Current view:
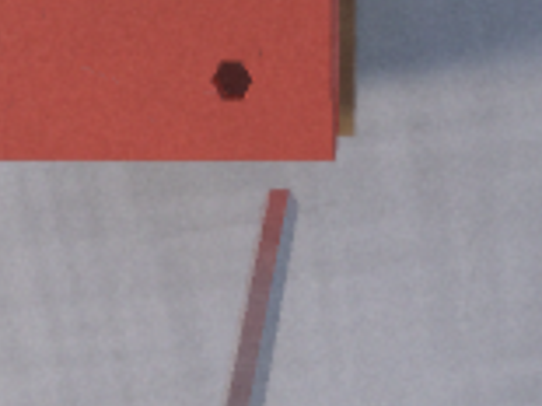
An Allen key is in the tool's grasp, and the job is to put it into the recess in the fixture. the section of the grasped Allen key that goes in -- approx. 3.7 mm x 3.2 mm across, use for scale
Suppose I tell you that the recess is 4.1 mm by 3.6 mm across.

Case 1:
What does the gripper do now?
Swing the Allen key's back end 3° right and 18° toward the top of the picture, pivoting on its tip. Move the Allen key 5 mm left and 10 mm toward the top of the picture. Then push it straight in.
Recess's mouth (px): (232, 80)
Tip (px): (280, 202)
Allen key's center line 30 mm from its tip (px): (246, 380)
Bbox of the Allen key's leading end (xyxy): [263, 187, 298, 217]
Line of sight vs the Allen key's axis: 29°
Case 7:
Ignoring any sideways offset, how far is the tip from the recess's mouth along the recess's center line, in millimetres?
Unclear when looking along the axis: roughly 1 to 18 mm. A look from the side would settle it.
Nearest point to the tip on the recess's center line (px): (225, 91)
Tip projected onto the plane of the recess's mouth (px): (284, 187)
